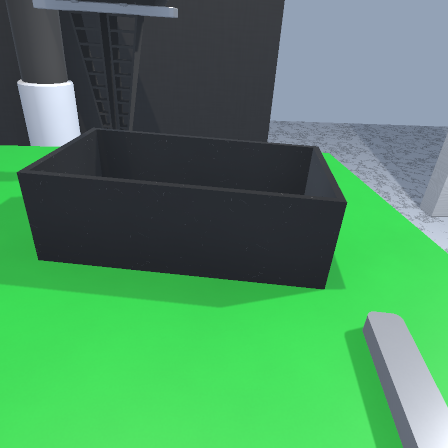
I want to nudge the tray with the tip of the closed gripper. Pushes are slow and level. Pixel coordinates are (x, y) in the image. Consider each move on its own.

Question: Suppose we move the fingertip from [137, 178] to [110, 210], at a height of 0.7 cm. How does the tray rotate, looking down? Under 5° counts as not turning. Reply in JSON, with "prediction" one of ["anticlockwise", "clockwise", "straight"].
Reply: {"prediction": "anticlockwise"}

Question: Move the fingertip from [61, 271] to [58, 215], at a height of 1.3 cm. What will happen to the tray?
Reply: It slides, and turns clockwise by about 20° (seen from above).

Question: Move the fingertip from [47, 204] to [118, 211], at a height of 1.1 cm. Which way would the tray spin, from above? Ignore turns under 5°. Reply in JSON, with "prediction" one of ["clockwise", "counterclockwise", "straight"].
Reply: {"prediction": "straight"}
